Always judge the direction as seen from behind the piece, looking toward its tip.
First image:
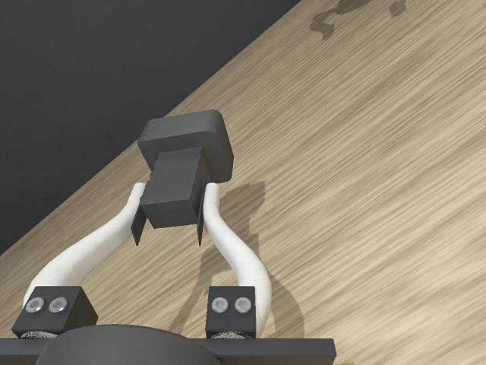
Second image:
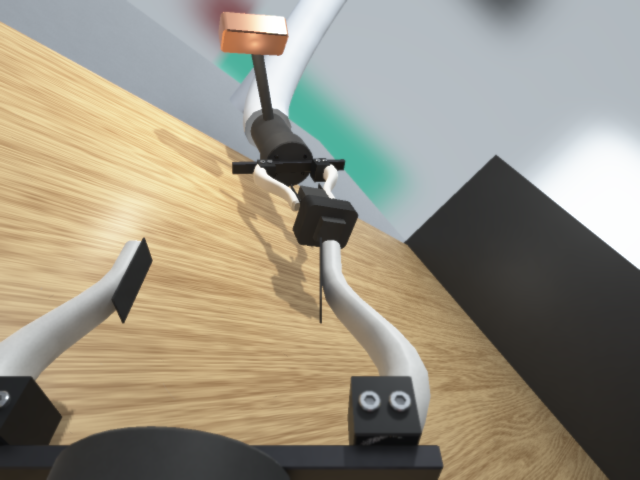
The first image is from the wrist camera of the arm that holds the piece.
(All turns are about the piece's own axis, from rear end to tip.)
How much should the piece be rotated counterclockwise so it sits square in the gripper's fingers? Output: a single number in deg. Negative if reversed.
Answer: -12
